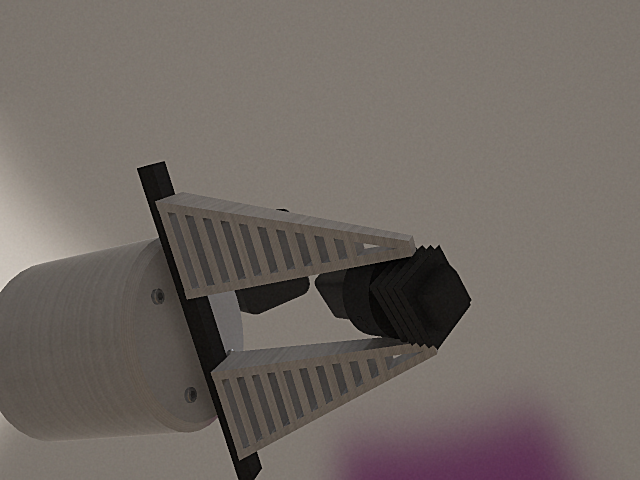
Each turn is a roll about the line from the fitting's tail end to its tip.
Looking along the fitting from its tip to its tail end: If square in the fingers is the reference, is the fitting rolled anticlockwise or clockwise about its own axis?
Anticlockwise
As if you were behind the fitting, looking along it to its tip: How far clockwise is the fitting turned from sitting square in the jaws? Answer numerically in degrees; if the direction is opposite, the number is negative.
18.8
